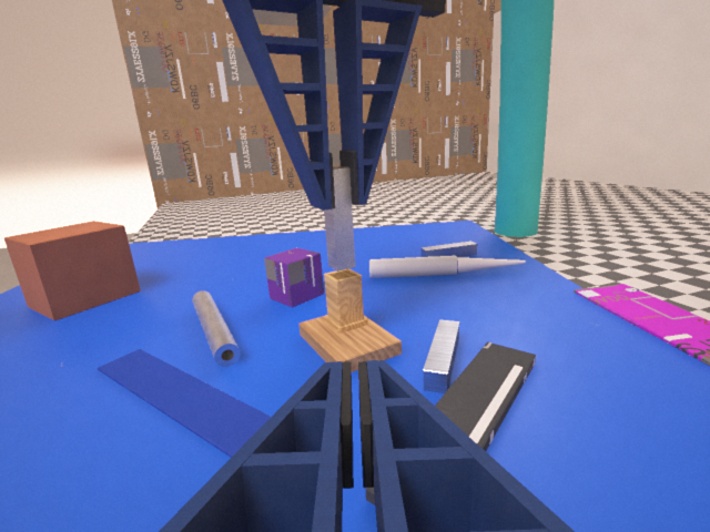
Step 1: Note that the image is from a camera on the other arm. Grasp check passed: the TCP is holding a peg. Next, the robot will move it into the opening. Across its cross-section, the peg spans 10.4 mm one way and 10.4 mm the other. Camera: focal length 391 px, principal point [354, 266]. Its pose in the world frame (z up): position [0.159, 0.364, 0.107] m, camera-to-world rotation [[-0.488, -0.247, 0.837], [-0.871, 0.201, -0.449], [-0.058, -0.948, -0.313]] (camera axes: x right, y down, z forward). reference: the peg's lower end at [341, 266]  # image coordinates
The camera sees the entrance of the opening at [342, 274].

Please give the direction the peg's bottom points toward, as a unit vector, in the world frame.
[0.00, 0.00, -1.00]
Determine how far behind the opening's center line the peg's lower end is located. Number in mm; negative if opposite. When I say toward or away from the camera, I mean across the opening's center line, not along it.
-8
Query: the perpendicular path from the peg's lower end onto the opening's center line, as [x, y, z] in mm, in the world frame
[7.0, -3.5, 0.0]
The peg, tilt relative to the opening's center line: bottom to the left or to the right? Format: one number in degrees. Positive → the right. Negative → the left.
0
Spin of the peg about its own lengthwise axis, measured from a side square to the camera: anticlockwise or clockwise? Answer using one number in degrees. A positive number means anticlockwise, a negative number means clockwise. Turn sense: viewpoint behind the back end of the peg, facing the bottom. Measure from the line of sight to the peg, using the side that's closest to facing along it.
+26
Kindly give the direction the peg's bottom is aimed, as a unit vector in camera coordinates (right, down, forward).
[0.06, 0.95, 0.31]
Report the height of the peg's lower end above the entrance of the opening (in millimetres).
7 mm
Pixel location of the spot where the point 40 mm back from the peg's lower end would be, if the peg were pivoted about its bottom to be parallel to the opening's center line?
[336, 188]
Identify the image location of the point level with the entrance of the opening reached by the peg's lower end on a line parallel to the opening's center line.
[342, 279]
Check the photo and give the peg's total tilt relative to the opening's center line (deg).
0 deg
